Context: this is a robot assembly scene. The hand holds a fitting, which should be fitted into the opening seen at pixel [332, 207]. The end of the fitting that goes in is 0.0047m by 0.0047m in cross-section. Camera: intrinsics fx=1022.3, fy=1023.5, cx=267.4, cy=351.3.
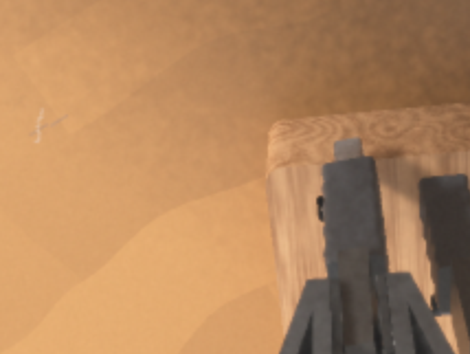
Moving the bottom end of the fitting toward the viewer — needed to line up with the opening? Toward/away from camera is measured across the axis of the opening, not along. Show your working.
Tip at [349, 149], opening at [332, 207]
Gap along the axis ≈ 1.9 mm
Pushed straight in, it lands at [348, 144]
Its miss has a component of 61.9 px toward the viewer
Scale that way ≈ 5.16 px/mm
Offset = 61.9 / 5.16 = 12.0 mm
So: No
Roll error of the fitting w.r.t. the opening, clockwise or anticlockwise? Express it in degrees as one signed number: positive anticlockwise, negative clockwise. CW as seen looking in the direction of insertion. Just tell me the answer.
+6
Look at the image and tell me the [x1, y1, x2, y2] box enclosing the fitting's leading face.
[336, 137, 361, 161]
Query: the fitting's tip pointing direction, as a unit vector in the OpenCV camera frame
[0.03, -0.59, 0.81]
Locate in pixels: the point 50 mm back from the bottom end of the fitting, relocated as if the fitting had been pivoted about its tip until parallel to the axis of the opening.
[360, 311]
